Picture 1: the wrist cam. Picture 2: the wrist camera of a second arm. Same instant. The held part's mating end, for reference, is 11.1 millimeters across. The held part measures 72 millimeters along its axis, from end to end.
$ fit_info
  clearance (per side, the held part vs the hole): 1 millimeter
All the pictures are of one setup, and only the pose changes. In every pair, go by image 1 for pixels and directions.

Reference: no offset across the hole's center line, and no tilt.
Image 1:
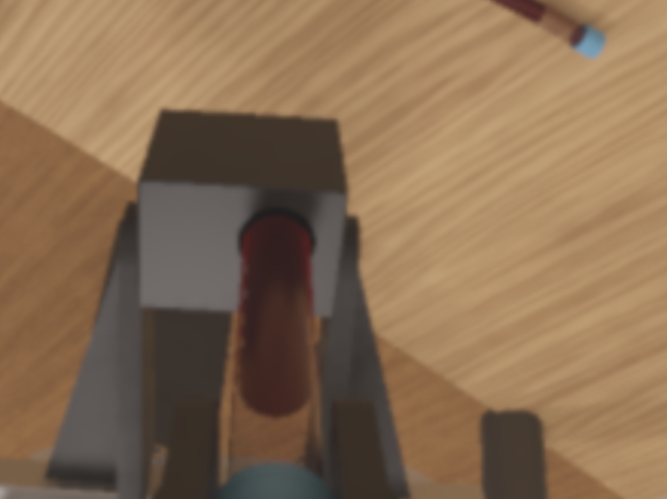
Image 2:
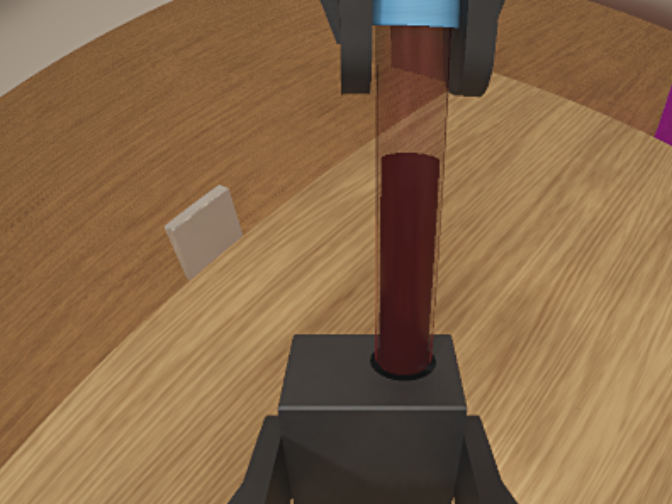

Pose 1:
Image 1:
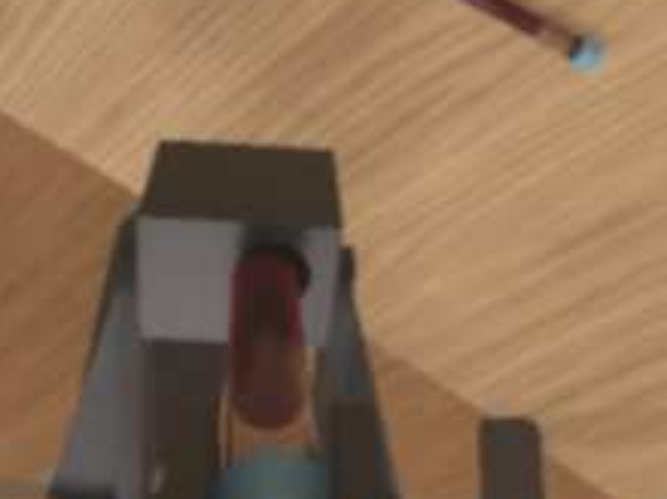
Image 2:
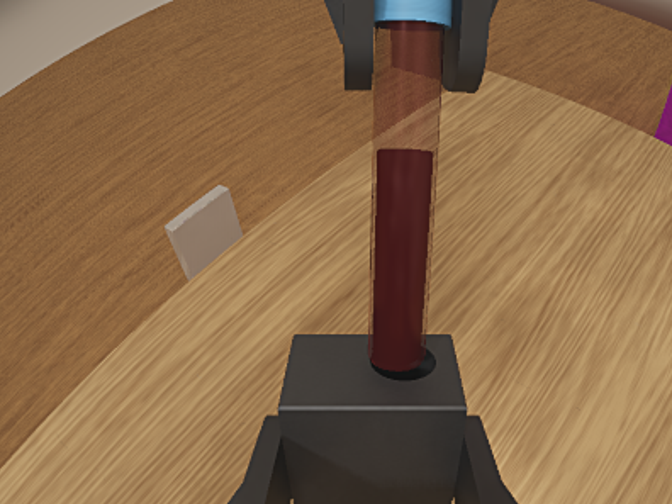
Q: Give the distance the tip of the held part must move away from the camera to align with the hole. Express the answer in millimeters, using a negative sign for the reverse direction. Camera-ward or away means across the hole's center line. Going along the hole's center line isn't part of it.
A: -0.6
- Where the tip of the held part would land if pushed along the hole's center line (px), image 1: (263, 278)
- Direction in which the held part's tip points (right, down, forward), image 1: [-0.03, -0.49, 0.87]

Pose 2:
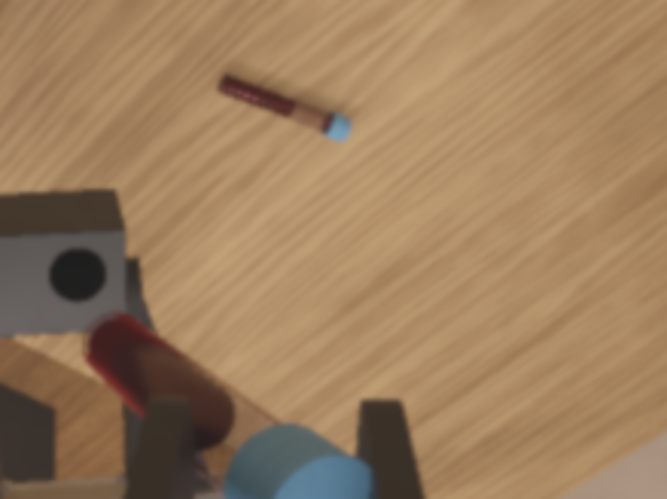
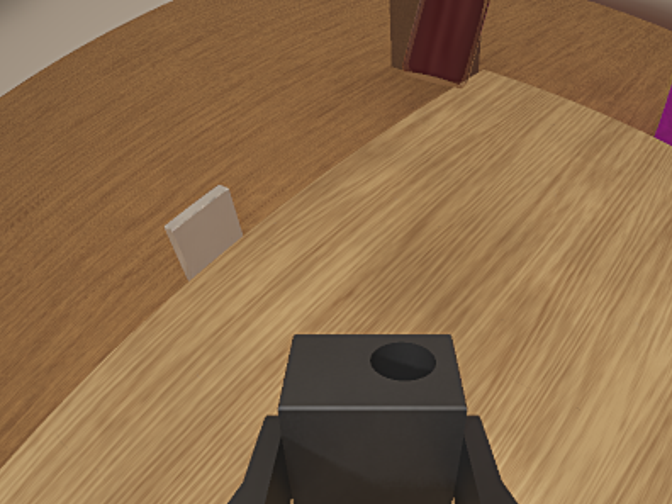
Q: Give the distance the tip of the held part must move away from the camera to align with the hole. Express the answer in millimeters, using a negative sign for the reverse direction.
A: 7.4
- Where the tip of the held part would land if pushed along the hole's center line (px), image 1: (95, 240)
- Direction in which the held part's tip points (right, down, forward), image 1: [-0.45, -0.29, 0.84]

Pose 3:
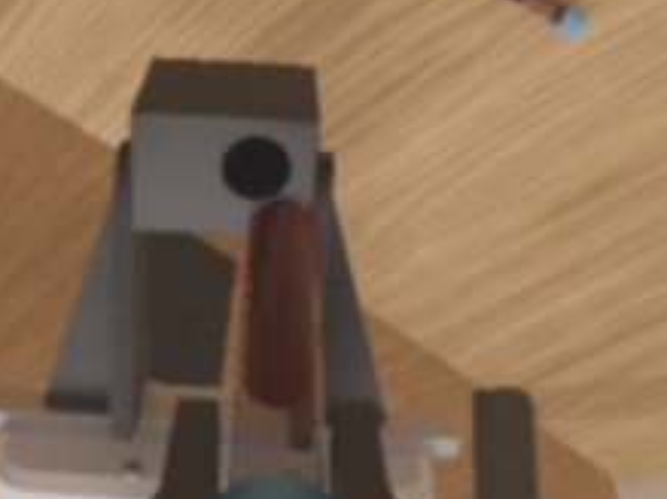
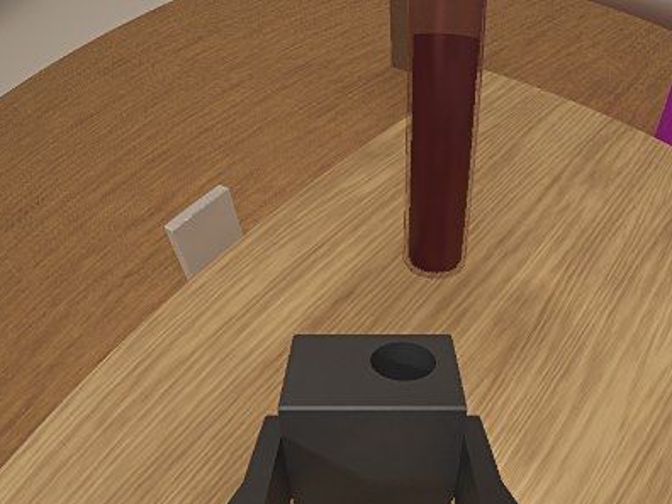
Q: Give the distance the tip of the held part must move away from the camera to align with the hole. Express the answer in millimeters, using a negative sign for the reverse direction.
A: 0.6
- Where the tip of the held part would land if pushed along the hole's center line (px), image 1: (283, 166)
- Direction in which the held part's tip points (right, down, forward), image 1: [0.02, -0.68, 0.73]

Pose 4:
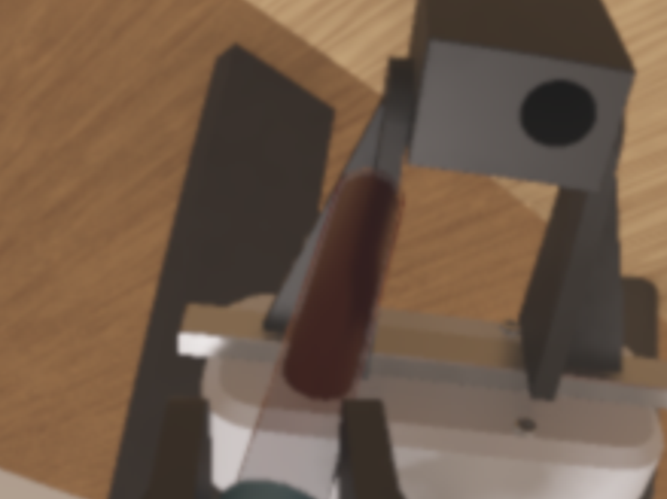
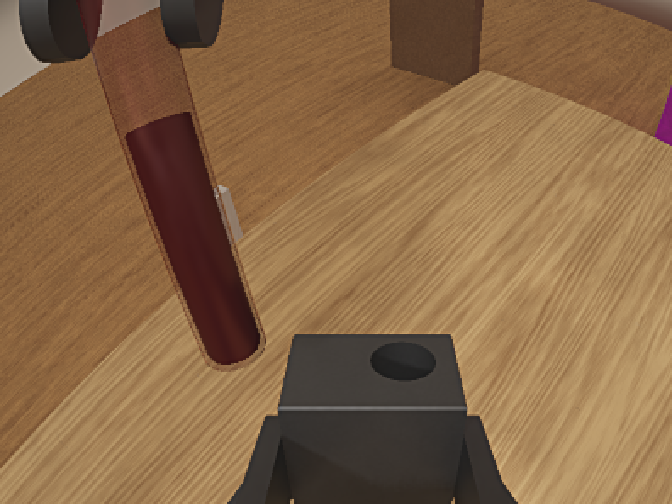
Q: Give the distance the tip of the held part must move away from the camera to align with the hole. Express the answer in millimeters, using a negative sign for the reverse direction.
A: -4.4
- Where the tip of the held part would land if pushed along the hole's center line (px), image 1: (372, 155)
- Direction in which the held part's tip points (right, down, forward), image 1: [0.24, -0.74, 0.63]

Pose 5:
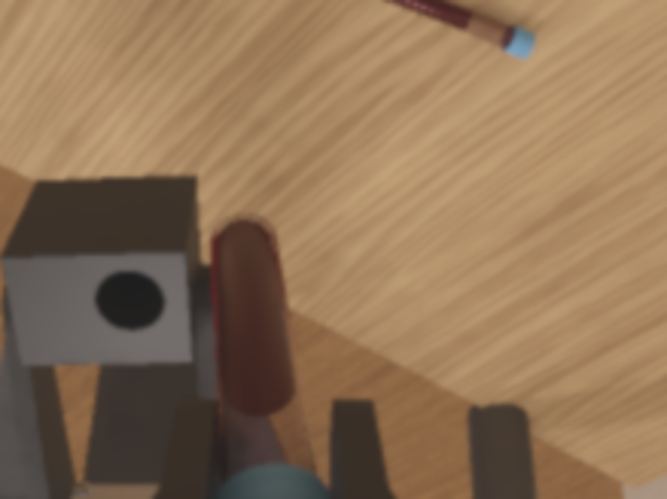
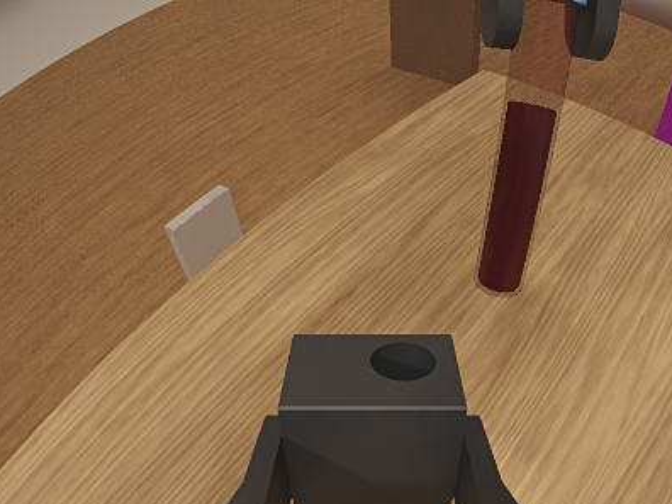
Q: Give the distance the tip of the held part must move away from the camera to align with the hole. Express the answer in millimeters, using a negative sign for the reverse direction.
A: 19.9
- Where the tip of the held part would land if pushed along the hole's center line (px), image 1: (244, 217)
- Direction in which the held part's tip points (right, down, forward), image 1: [-0.08, -0.62, 0.78]
